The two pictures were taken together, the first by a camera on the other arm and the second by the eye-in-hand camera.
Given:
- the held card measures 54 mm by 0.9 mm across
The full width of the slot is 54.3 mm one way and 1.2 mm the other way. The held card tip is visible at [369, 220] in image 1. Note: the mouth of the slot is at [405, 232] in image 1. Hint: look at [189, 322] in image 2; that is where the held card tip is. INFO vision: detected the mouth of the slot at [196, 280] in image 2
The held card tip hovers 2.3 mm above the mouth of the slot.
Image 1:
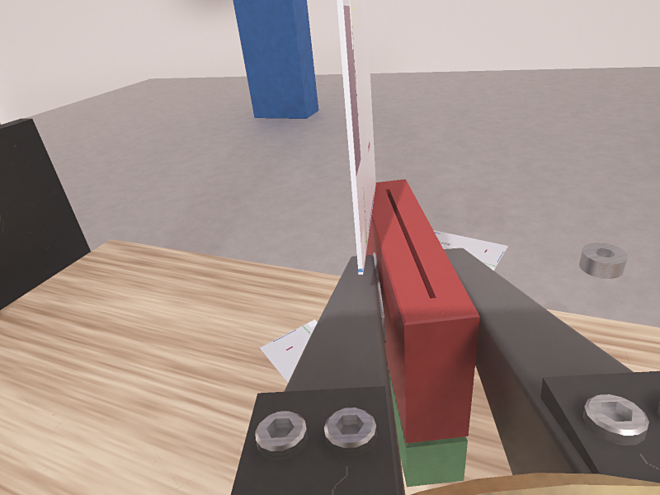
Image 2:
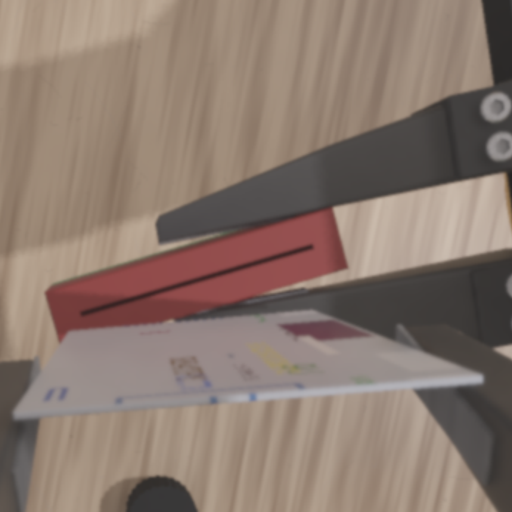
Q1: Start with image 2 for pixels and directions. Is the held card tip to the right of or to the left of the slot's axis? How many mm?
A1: 2 mm left

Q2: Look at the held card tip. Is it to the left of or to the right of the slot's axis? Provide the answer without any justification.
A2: left

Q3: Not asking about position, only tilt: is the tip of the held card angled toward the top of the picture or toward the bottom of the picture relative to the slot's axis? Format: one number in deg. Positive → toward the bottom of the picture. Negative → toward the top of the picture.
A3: -1

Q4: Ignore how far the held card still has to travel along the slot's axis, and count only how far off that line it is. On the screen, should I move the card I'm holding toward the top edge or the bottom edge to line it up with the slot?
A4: top

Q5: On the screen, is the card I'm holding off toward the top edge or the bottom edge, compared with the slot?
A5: bottom

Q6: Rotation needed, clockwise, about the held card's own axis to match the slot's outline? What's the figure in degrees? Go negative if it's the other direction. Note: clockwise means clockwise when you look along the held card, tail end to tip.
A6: -11

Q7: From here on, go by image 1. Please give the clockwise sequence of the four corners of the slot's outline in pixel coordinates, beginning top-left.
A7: [385, 190], [389, 190], [434, 294], [428, 295]

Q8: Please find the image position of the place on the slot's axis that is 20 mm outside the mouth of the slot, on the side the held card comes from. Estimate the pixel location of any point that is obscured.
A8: [404, 155]

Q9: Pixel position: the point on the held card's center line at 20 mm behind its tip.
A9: [364, 142]

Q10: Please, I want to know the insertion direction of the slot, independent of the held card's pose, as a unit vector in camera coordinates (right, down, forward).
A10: [0.10, 0.85, 0.51]

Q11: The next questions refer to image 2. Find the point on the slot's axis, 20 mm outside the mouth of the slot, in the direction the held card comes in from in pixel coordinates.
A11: [210, 283]

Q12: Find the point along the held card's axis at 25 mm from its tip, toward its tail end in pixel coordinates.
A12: [198, 336]

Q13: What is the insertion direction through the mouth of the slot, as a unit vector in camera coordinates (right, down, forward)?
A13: [0.00, -0.10, 1.00]

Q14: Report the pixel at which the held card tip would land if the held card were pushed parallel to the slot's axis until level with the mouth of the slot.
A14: [188, 321]

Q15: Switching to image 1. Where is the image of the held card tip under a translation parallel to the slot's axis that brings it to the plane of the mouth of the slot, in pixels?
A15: [369, 228]

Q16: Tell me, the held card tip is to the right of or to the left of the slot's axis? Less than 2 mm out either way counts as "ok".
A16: left

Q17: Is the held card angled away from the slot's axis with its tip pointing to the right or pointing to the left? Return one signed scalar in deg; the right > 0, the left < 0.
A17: 0

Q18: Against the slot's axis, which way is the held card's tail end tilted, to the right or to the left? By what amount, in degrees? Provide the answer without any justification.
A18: 0°
